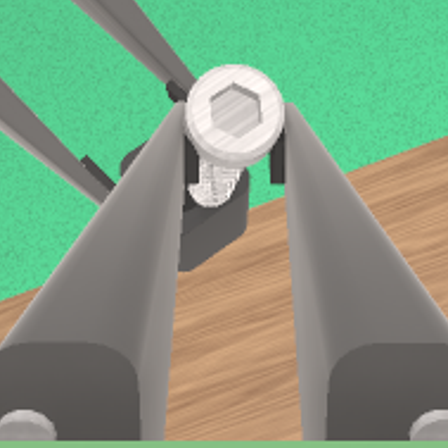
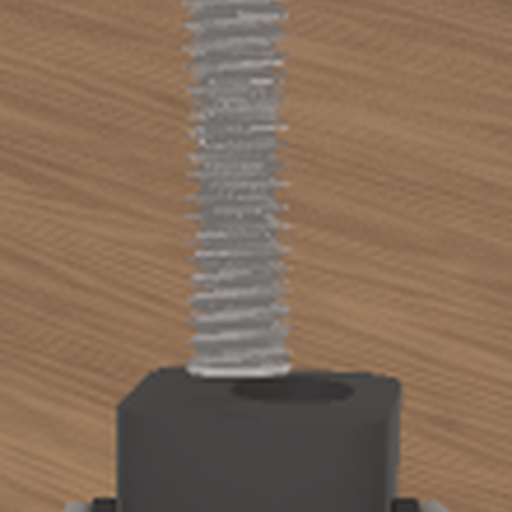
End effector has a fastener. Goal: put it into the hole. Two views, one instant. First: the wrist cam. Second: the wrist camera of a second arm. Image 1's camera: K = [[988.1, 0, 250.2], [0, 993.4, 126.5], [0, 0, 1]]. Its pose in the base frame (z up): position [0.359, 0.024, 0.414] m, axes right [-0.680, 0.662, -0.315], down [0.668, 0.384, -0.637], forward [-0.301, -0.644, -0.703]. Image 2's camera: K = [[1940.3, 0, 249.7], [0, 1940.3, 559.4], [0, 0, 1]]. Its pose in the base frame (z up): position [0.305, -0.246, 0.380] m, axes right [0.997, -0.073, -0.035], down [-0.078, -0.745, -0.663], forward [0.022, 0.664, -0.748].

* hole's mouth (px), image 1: (180,186)
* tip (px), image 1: (210,185)
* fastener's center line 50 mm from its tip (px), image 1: (228,131)
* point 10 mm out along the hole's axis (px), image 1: (177,175)
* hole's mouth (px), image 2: (292,389)
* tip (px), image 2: (239,372)
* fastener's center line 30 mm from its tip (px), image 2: (236,35)
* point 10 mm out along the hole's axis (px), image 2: (294,278)
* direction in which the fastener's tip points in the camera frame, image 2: [0.01, 0.98, 0.20]
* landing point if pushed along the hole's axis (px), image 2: (239,378)
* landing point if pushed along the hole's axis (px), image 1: (210,185)

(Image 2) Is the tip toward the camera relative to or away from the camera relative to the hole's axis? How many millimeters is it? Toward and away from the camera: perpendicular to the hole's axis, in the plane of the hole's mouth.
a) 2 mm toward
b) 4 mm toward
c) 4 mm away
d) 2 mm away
c

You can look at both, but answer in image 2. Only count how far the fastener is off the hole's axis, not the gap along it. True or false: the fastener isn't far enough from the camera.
False

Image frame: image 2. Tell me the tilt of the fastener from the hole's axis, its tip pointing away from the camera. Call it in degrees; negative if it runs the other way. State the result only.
-6

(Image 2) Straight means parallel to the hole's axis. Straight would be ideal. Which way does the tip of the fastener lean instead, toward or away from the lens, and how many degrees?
Toward the lens, 6°

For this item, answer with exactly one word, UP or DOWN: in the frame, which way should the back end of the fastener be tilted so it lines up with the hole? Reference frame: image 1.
UP

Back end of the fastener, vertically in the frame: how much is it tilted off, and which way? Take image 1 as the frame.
3°, down
